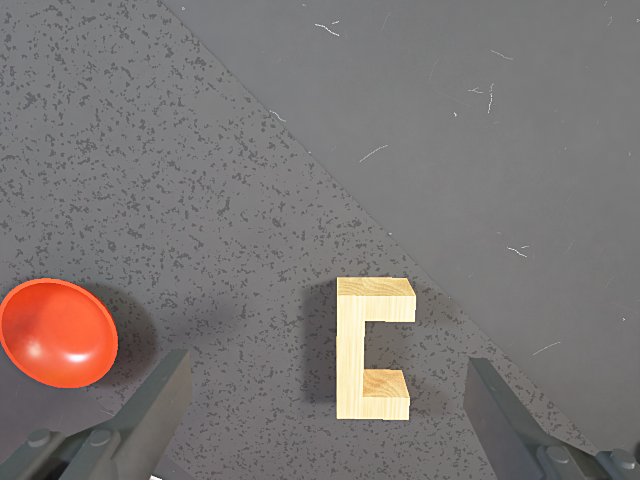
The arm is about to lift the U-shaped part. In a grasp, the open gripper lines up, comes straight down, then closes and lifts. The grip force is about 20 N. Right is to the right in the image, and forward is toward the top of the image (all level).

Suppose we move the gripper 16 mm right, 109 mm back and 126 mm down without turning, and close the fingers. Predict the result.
It's held firmly, and lifts cleanly.

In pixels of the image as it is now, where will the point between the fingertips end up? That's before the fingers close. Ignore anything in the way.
[350, 407]

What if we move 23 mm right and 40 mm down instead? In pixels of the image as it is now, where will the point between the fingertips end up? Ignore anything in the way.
[379, 327]

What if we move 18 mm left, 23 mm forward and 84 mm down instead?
[297, 250]

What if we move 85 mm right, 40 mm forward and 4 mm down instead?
[581, 270]

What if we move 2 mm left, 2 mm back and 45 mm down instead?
[324, 326]

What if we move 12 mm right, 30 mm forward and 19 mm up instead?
[369, 326]

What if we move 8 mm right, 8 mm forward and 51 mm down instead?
[345, 300]

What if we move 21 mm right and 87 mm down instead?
[366, 288]
